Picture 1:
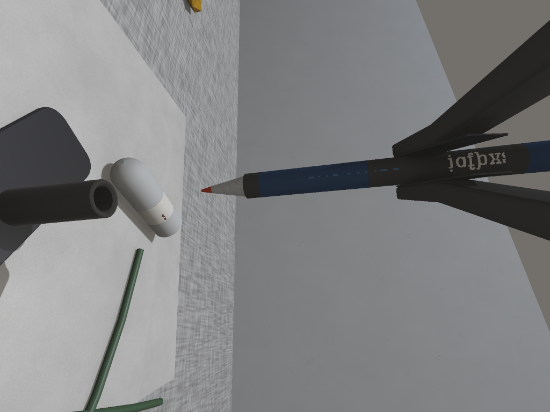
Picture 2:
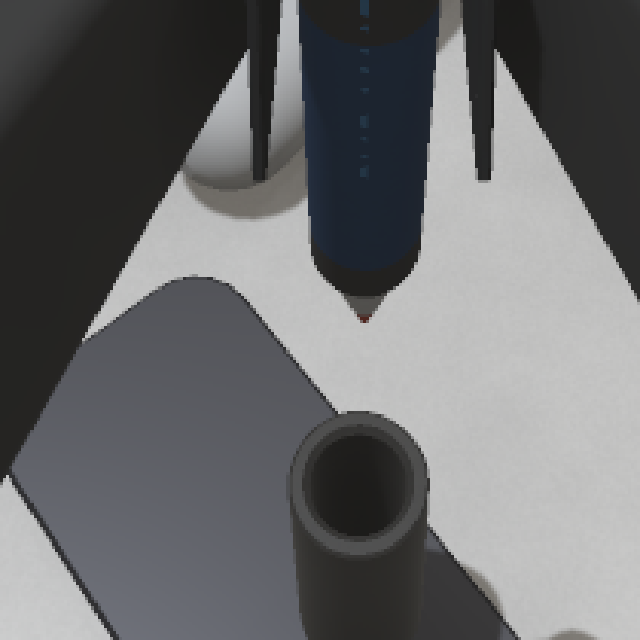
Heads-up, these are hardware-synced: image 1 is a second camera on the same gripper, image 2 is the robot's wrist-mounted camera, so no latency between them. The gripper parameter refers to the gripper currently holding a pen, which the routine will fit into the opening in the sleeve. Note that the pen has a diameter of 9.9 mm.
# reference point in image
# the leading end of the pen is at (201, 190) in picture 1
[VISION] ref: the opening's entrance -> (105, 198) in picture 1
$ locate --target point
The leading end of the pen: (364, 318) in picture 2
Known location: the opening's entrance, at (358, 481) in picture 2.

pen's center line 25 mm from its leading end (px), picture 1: (260, 184)
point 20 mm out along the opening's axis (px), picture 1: (149, 194)
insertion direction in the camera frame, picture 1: [-0.99, 0.09, 0.11]
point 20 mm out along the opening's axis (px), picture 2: (357, 411)
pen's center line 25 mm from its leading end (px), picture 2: (365, 217)
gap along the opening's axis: 43.1 mm
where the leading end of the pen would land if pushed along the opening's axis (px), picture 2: (365, 484)
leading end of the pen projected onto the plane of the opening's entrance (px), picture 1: (104, 200)
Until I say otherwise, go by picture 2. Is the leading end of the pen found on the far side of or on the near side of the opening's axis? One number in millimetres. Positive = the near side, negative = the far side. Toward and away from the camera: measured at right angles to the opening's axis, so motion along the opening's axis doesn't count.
0.4
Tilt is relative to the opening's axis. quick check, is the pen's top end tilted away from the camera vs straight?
no
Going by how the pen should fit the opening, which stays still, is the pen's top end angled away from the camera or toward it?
The top end is angled 6 degrees toward the camera.
